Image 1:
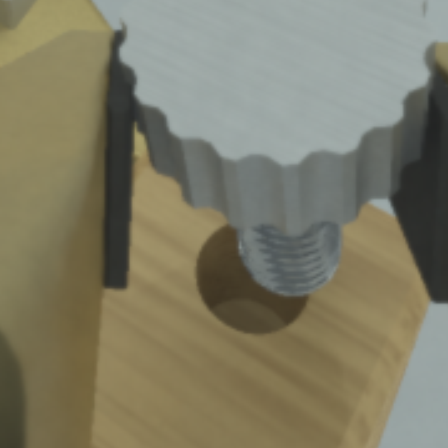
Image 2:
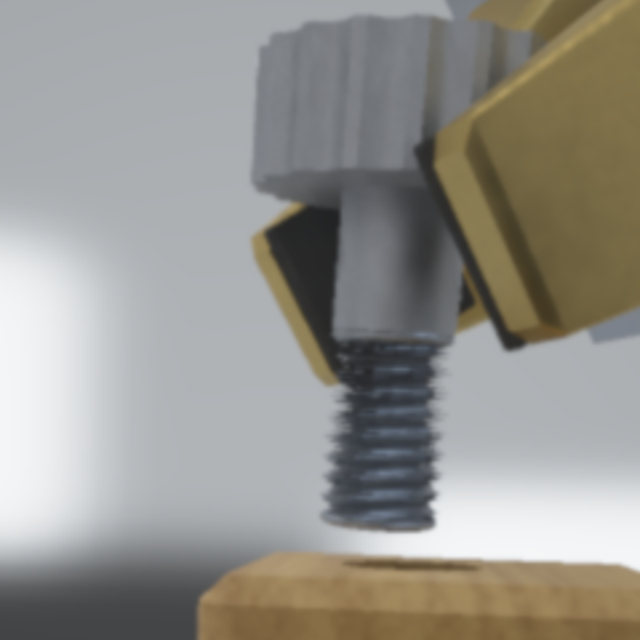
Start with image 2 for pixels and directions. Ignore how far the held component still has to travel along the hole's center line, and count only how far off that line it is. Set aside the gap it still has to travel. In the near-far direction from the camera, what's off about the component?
It's too far from the camera.
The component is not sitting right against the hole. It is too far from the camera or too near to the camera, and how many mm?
Too far from the camera, by 2.4 mm.
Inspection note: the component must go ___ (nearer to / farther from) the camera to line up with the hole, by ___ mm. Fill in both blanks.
Nearer to, 2.4 mm
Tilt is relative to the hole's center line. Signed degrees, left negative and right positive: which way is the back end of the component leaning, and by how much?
+3°
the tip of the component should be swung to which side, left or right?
right
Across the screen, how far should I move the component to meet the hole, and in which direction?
2.8 mm to the right
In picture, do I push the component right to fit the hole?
Yes
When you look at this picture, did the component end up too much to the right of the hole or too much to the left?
left
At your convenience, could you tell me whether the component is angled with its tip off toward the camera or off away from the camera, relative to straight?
Away
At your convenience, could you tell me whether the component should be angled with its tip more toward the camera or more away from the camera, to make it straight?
Toward
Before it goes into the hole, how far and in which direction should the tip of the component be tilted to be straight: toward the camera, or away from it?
6° toward the camera
